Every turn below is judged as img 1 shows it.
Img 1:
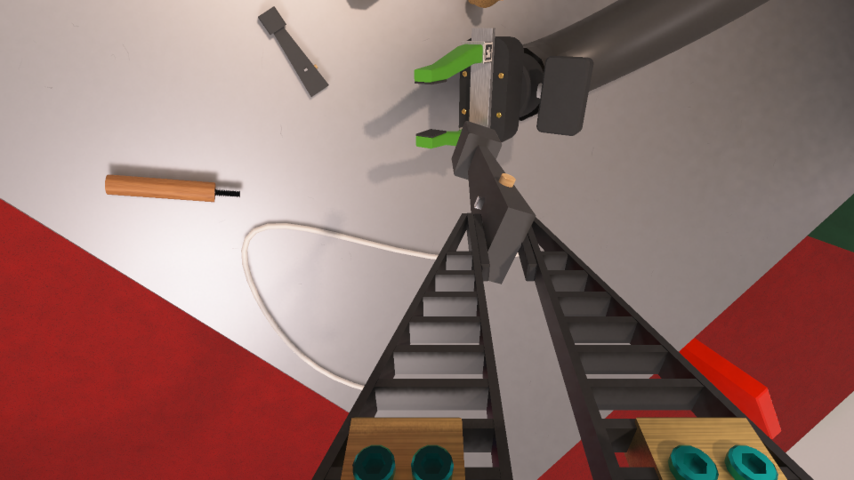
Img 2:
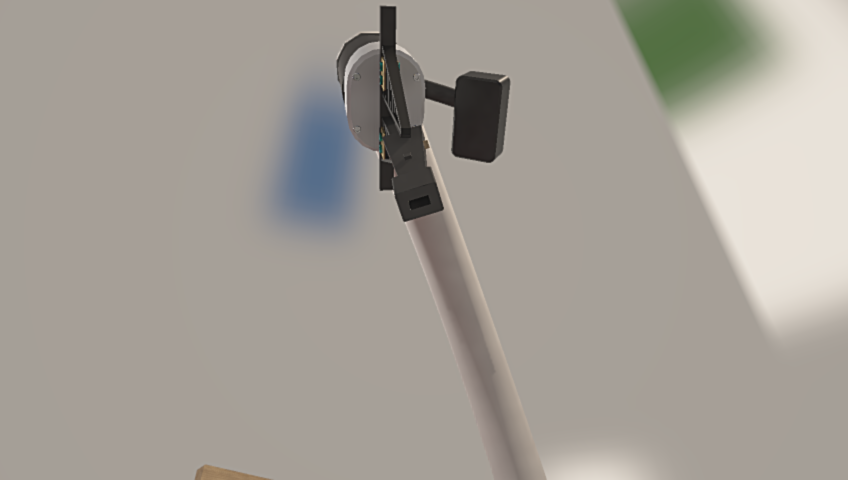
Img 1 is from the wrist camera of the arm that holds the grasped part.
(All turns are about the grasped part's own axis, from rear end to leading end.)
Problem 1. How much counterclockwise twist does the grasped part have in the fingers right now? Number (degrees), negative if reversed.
-18.4
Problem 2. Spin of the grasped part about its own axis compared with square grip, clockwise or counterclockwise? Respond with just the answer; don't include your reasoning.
Clockwise
